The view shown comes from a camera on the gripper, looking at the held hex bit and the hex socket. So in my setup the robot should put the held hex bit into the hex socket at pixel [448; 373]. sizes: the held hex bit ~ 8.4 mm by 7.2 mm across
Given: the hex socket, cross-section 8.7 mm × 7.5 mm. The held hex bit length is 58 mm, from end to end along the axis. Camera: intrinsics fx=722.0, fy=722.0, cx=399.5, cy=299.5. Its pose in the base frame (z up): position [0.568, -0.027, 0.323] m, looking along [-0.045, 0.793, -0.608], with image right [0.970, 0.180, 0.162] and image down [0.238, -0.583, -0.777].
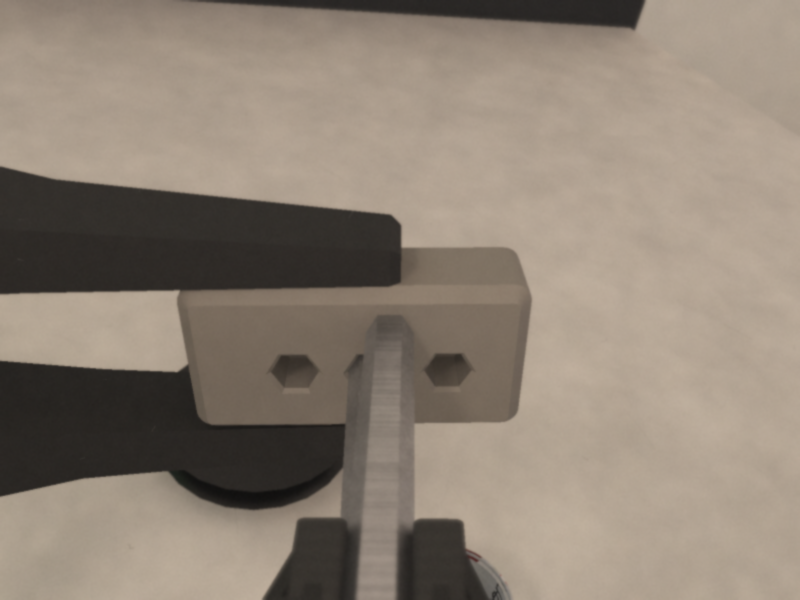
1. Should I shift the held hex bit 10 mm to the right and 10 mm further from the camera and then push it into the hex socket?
Not yet. Swing the held hex bit's rear end 2.3 degrees to the right, pivoting on its leading end. Then make that move, and slide it straight in.
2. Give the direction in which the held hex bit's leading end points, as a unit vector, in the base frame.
[-0.15, 0.98, -0.10]
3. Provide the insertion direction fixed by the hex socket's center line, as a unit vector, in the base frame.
[-0.19, 0.98, -0.10]
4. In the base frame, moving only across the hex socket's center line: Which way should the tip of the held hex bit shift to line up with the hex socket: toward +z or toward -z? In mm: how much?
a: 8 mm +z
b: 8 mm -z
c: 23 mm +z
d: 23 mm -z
b
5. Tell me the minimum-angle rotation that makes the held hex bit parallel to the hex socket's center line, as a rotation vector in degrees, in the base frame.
[0, 0, 2]
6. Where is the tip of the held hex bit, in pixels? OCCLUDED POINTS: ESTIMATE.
(390, 330)
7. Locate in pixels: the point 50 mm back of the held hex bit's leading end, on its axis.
(378, 578)
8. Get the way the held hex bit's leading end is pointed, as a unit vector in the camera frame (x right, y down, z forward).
[0.02, -0.53, 0.84]
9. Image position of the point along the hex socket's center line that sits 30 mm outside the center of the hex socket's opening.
(464, 500)
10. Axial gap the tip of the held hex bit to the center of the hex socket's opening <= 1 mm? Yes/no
yes
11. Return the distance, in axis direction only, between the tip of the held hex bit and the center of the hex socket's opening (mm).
0 mm
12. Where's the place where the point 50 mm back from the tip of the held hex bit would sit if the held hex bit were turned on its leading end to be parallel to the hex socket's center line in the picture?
(395, 578)
